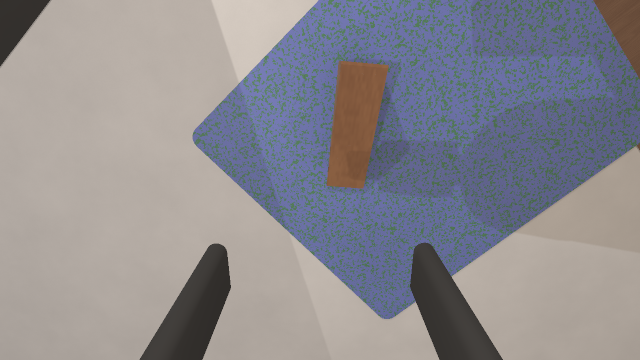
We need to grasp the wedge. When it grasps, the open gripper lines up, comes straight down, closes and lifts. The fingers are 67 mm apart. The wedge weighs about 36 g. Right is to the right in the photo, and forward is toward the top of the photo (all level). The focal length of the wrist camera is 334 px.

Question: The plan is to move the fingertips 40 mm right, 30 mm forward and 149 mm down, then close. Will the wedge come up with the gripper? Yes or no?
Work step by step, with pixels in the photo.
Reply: Open fingertips: (328, 121) and (416, 121)
Their height above the table: 12 mm
Way in: clear.
The fingers overlap it by 14 mm from their tips.
Width at the pads: 31 mm
Once gripped, the pads press on it head-on.
Weight: about 36 g
Center of mass: (355, 112), 6 mm horizontally from the middle of where it's gripped
The pads can hold that.
Answer: Yes
